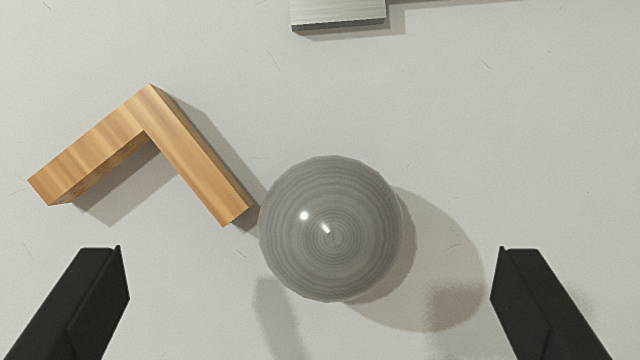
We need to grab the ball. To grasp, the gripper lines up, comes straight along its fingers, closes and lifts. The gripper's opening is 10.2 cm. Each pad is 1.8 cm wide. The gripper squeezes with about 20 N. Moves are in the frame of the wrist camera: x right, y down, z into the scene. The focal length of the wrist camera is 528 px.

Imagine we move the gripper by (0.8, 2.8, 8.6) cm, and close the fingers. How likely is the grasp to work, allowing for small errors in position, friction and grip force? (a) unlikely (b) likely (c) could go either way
a
